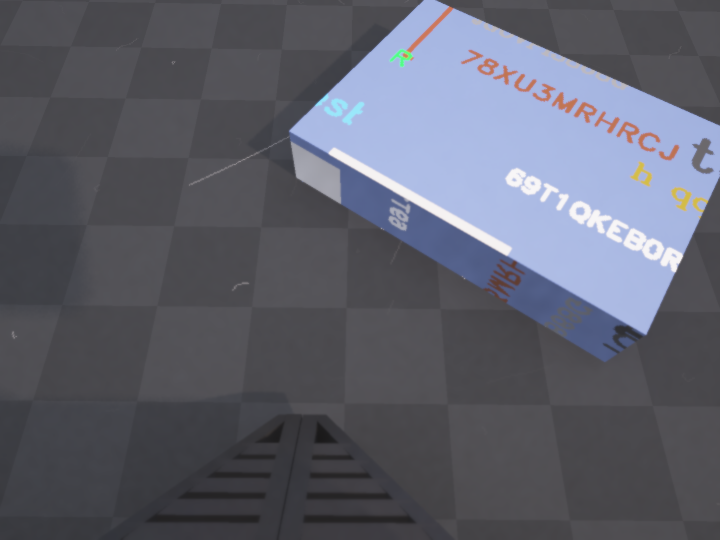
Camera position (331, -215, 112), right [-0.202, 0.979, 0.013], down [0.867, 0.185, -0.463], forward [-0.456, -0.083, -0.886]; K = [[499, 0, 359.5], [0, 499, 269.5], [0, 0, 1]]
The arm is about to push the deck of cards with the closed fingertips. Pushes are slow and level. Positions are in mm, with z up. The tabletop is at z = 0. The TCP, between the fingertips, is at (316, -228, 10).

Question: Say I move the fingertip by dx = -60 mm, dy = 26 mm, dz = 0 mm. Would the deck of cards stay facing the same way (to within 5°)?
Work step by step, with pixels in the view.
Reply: The push goes from (302, 431) to (468, 207).
In the view, it goes mostly up.
The center of mass is at (505, 157).
The push's line passes through the center of mass.
Pushing up, through the center of mass, slides it with almost no turn.
Answer: Yes.
